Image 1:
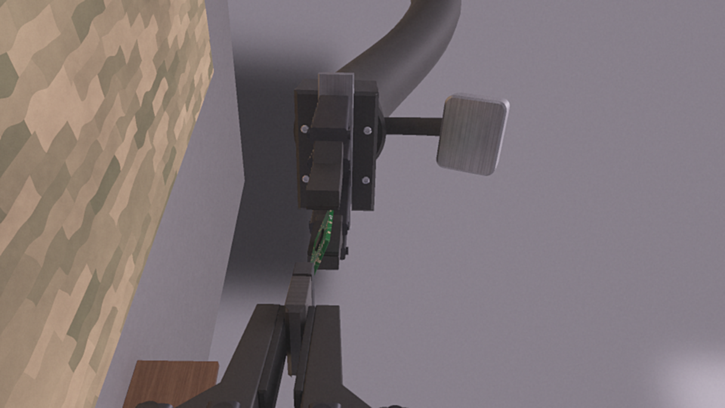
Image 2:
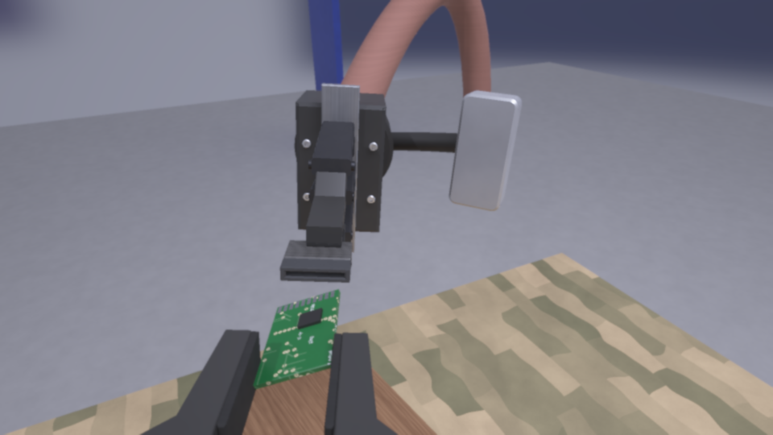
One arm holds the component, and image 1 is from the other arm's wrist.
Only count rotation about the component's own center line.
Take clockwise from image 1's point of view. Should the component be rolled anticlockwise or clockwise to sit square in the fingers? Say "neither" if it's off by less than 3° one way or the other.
Anticlockwise

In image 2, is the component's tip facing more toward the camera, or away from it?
Away

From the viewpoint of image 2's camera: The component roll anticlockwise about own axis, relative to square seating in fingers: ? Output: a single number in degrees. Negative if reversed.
21

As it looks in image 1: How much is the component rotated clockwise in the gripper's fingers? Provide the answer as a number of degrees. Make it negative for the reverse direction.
21
